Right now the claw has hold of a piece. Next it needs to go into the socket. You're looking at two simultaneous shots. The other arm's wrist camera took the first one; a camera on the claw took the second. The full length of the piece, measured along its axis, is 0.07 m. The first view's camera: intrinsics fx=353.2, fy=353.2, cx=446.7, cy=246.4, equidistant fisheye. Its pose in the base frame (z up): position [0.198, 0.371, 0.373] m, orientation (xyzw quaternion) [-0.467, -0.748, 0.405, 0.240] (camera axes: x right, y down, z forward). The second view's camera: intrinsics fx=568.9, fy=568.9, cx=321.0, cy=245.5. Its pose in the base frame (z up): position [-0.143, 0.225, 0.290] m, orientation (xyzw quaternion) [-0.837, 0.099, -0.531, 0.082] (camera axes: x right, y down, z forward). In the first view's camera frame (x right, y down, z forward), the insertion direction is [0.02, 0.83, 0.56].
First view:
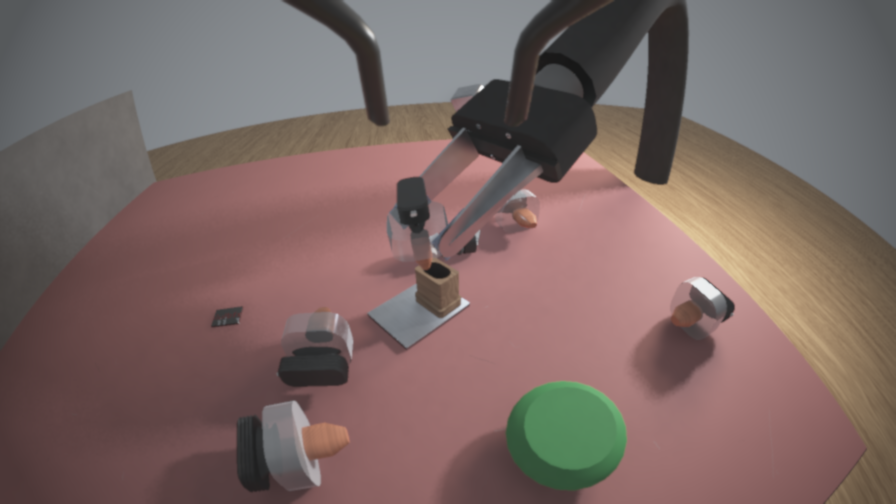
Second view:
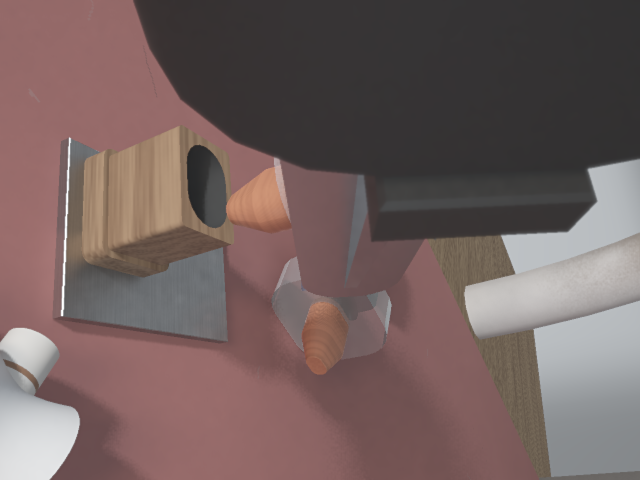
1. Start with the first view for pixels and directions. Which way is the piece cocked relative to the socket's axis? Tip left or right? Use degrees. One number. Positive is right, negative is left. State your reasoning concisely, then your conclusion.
Tip at [425, 265]
50 mm back along its center line: [415, 214]
If it were straight, that would be at [421, 212]
The difference has a component of 6.5 px left
At about 1.34 px/mm, that's 6.5 / 1.34 = 4.9 mm
Its back end leans asin(4.9 / 50) = 6° that way, so its tip points right
=> 6
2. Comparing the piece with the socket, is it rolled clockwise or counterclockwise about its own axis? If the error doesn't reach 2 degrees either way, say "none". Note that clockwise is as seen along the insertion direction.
Clockwise
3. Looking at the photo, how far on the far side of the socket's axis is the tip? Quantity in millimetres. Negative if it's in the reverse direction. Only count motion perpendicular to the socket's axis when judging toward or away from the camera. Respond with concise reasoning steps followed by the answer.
The first view: tip at [425, 265], socket at [436, 270]
The second view: tip at [234, 209], socket at [207, 186]
Let g be the gap along the axis, d the offset away from the first view's camera, and s the offset to the right in the first view
s ≈ -9.2 mm
In the first view it looks 4.1 mm out along the axis: 0.79 g + 0.61 d + 0.01 s = 4.1
In the second view it looks 4.8 mm out along the axis: 0.83 g - 0.53 d - 0.17 s = 4.8
Solving: g = 4.5 mm, d = 1.0 mm
=> 1.0
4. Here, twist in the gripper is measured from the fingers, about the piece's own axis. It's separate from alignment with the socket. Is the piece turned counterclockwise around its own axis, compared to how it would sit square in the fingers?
No
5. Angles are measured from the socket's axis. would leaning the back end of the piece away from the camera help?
yes
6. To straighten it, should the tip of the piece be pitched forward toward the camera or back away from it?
The tip should be pitched forward toward the camera.
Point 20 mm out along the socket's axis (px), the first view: [435, 250]
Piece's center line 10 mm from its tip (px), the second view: [264, 202]
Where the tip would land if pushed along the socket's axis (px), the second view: [222, 213]
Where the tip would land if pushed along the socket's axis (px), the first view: [425, 270]
